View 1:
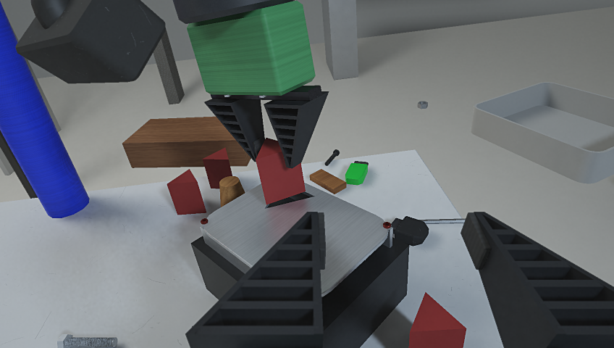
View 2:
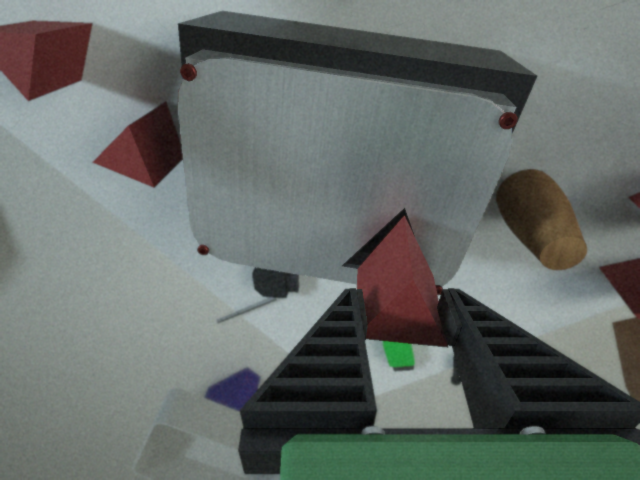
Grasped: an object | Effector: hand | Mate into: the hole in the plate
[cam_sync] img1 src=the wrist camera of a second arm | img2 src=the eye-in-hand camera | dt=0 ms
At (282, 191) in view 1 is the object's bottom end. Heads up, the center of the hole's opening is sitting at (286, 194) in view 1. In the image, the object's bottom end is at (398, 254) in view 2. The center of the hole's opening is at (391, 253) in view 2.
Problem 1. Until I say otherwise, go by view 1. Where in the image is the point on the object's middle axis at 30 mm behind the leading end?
(275, 157)
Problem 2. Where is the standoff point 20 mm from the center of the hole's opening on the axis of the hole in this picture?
(283, 171)
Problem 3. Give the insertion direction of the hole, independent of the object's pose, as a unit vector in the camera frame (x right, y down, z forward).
[0.10, 0.85, 0.52]
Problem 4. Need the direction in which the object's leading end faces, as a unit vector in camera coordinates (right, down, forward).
[0.13, 0.83, 0.54]
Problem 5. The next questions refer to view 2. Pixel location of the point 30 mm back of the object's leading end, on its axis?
(402, 305)
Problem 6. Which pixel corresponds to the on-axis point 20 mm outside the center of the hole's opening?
(392, 286)
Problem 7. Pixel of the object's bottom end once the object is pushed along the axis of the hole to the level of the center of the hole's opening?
(397, 250)
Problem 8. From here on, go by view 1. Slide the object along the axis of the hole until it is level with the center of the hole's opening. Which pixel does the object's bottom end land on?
(282, 194)
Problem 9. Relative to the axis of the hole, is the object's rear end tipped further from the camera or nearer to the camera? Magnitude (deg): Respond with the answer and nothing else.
nearer, 1°
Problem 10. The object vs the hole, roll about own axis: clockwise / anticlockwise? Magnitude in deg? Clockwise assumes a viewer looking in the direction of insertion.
anticlockwise, 6°
